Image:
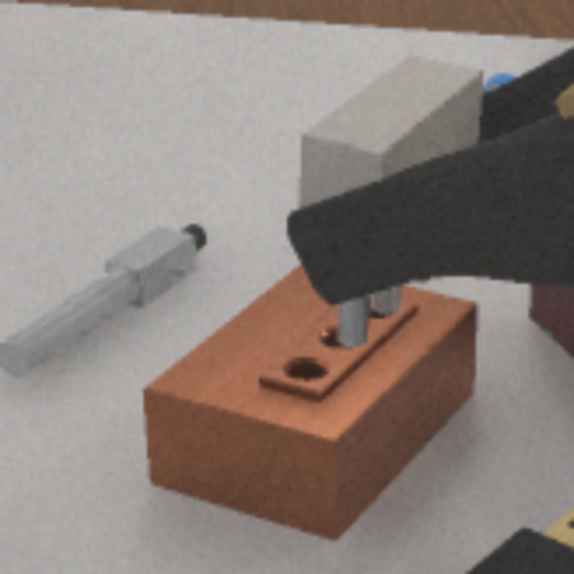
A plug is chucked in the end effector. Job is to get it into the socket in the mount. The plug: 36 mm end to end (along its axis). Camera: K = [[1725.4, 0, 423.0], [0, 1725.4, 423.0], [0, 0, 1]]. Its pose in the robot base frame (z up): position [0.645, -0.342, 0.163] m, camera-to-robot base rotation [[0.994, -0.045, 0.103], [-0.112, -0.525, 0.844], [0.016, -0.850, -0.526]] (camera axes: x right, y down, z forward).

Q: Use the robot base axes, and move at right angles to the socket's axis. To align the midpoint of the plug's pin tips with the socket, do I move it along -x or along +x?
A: -x
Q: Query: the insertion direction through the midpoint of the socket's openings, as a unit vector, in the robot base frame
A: [0.00, 0.00, -1.00]
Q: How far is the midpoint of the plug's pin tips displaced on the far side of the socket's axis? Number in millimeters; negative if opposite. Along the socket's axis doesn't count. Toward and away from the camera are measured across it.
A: -9
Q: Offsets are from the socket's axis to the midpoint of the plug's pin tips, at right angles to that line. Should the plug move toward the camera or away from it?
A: away
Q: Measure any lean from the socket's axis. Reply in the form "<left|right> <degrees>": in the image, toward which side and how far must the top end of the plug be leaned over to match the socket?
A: left 3
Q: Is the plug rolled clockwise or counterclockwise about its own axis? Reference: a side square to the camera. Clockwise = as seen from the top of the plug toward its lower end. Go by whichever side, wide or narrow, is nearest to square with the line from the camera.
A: clockwise
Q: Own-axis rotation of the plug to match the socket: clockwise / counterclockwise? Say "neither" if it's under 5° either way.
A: neither
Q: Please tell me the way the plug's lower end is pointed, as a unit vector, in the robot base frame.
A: [-0.04, 0.03, -1.00]
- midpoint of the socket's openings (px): (341, 337)
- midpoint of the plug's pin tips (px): (385, 306)
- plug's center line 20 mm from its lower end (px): (391, 194)
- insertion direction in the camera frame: [-0.02, 0.85, 0.53]
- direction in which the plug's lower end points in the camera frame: [-0.06, 0.84, 0.55]
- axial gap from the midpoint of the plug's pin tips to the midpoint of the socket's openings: 11 mm
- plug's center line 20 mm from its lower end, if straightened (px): (386, 193)
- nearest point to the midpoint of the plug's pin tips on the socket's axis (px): (341, 280)
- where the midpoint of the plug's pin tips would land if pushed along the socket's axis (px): (385, 364)
